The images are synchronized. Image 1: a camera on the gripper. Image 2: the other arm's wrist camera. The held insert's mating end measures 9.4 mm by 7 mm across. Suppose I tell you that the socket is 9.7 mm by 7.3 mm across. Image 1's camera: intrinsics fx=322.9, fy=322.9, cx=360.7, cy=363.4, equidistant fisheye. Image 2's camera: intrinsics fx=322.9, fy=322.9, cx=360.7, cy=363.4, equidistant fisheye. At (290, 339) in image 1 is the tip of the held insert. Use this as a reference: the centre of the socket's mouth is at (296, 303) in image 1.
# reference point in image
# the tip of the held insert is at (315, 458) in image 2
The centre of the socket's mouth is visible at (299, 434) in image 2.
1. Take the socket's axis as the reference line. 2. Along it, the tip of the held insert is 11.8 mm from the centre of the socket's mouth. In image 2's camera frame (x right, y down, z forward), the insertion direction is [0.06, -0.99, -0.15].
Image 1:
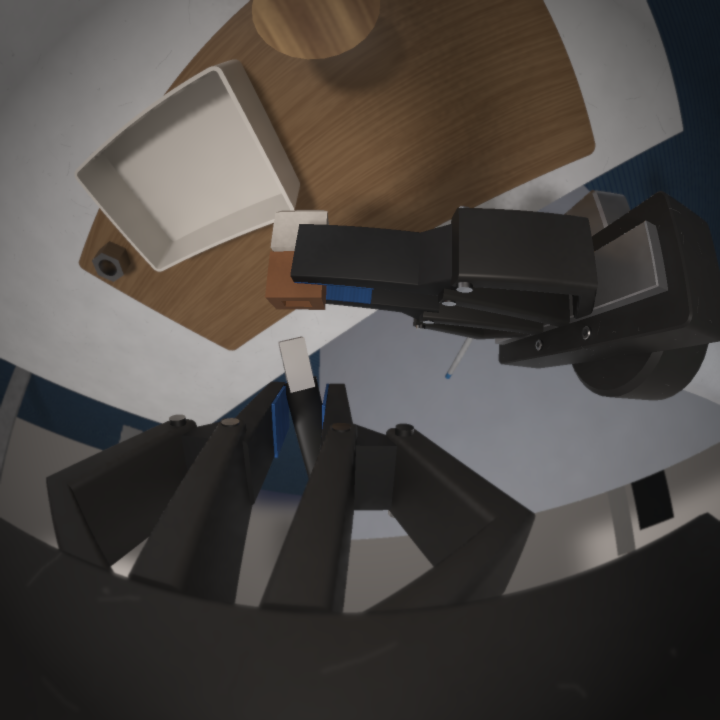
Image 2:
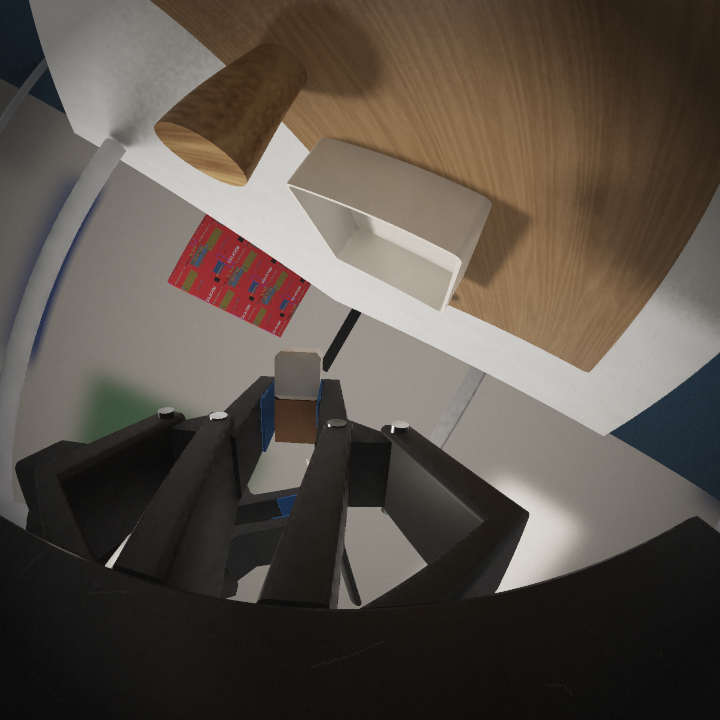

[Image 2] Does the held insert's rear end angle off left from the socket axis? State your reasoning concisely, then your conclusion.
Tip at (315, 458)
50 mm back along its center line: (342, 556)
If it were straight, that would be at (315, 545)
The difference has a component of 24.9 px right
At about 2.09 px/mm, that's 24.9 / 2.09 = 11.9 mm
Its rear end leans asin(11.9 / 50) = 14° that way, so its tip points left
=> no
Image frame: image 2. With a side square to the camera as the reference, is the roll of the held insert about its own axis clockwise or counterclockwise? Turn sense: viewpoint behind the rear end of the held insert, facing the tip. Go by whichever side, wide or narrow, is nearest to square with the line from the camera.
clockwise
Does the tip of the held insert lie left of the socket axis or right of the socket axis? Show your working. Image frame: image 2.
Tip at (315, 458), socket at (299, 434)
Gap along the axis ≈ 11.8 mm
Pushed straight in, it lands at (315, 432)
Its miss has a component of 16.4 px right
Scale that way ≈ 2.41 px/mm
Offset = 16.4 / 2.41 = 6.8 mm
=> right
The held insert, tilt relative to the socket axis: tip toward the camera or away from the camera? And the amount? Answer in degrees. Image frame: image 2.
14° away
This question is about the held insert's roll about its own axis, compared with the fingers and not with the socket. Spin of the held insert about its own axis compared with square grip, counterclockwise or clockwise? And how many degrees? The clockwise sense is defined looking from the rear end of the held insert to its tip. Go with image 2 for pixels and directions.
16° clockwise
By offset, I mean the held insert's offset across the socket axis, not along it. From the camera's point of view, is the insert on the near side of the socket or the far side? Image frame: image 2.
The far side.
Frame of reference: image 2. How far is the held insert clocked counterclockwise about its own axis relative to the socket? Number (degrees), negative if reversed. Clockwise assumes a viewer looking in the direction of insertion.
-17
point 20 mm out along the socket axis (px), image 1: (293, 359)
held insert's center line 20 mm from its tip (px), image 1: (302, 390)
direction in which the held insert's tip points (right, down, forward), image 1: [-0.18, -0.97, -0.18]
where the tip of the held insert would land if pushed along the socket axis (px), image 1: (292, 308)
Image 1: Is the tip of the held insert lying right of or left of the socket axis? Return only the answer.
left
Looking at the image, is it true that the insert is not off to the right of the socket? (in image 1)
Yes
